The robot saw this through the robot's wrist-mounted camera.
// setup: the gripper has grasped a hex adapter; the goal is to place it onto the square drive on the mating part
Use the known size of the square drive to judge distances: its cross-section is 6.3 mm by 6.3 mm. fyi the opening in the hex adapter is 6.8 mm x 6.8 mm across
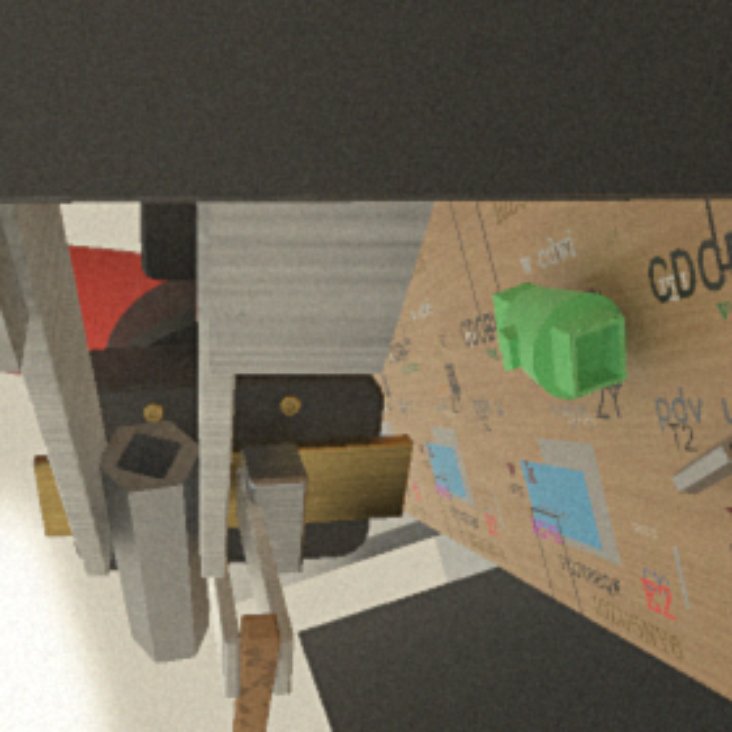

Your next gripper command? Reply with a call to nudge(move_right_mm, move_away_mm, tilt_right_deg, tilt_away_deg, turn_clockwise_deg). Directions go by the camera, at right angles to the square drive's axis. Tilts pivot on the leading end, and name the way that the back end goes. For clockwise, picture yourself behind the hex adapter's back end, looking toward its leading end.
nudge(15.5, 1.9, 2, 0, -24)

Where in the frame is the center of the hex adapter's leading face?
(170, 632)

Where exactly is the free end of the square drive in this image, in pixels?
(260, 626)

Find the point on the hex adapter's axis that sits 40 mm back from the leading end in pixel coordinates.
(150, 469)

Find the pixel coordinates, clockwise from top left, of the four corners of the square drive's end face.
(244, 614), (274, 613), (278, 638), (247, 640)

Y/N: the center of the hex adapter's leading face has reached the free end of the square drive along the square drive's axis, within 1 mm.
yes

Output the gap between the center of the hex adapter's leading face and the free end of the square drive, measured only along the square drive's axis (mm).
0.3 mm

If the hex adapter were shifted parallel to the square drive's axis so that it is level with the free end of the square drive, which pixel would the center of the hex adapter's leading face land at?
(171, 633)

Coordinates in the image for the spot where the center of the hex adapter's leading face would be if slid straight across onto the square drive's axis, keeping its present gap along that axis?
(261, 625)

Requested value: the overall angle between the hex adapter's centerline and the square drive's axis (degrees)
2°
